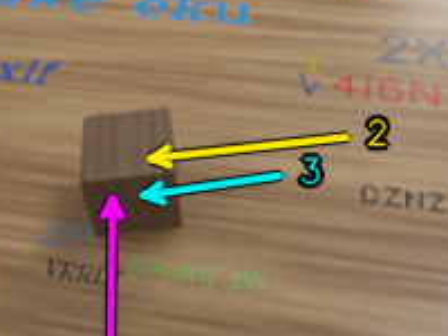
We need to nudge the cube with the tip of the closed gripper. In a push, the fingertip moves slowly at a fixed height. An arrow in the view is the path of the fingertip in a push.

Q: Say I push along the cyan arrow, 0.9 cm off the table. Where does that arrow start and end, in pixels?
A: From (279, 175) to (144, 195)

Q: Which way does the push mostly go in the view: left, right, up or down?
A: left

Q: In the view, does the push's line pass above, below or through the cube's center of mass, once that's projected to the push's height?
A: Below it

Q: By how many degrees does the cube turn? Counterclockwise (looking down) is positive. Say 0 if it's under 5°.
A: -28
